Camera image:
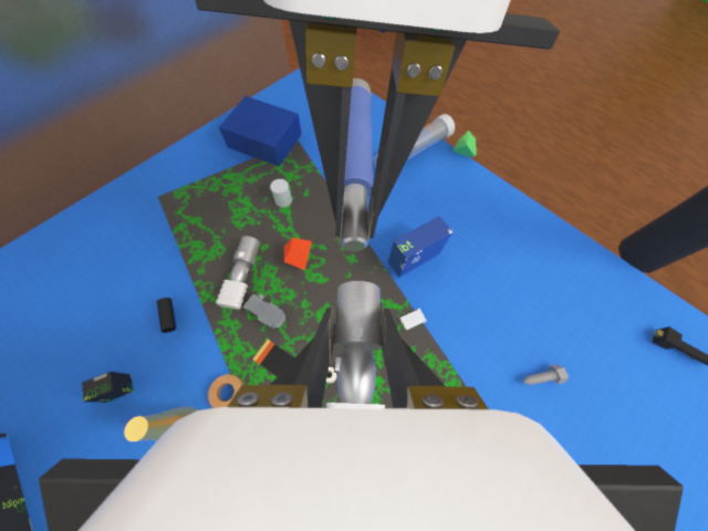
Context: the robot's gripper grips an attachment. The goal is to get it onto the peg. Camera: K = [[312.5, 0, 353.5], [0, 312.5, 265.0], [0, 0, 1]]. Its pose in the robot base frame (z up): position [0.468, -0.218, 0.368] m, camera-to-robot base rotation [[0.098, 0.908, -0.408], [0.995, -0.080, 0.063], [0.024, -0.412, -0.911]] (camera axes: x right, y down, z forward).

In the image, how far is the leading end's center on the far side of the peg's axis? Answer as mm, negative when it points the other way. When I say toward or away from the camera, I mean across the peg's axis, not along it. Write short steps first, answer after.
Leading end at (358,289), peg at (354,246)
Gap along the axis ≈ 26.6 mm
Pushed straight on, it lands at (359,248)
Its miss has a component of 2.2 px further from the camera
Scale that way ≈ 0.84 px/mm
Offset = 2.2 / 0.84 = 2.6 mm
So: 2.6

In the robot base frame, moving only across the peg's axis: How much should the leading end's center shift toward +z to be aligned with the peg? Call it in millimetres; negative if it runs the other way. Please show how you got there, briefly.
Move to the right ≈ -2.7 mm, along [0.11, 0.99, 0.03]
Move further from the camera ≈ -2.6 mm, along [0.05, 0.03, -1.00]
z: -2.7 × 0.03 + -2.6 × -1.0 = 2.5 mm
So: 2.5

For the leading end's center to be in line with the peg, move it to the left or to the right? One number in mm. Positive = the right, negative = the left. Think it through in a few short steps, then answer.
Leading end at (358,289), peg at (354,246)
Gap along the axis ≈ 26.6 mm
Pushed straight on, it lands at (359,248)
Its miss has a component of 4.5 px to the right
Scale that way ≈ 1.67 px/mm
Offset = 4.5 / 1.67 = 2.7 mm
So: -2.7

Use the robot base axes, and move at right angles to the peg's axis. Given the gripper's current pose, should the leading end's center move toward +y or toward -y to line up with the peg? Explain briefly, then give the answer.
Move to the right ≈ -2.7 mm, along [0.11, 0.99, 0.03]
Move further from the camera ≈ -2.6 mm, along [0.05, 0.03, -1.00]
y: -2.7 × 0.99 + -2.6 × 0.03 = -2.8 mm
So: -y

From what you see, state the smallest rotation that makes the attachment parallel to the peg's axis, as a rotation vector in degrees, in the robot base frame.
[0, 0, 1]

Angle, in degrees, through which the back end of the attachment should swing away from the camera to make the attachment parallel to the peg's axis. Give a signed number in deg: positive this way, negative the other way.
0

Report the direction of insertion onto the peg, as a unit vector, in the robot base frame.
[-0.99, 0.11, -0.04]

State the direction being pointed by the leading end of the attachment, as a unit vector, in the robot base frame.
[-0.99, 0.13, -0.04]

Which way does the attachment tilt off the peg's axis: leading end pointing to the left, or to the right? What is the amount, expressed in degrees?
1° right
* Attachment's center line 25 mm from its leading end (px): (357,333)
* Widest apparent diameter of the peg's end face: 21 px
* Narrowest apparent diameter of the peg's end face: 11 px
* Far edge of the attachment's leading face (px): (358,296)
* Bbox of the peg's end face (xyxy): [343, 240, 365, 251]
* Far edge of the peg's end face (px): (354,251)
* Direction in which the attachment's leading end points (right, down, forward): [0.03, -0.89, 0.45]
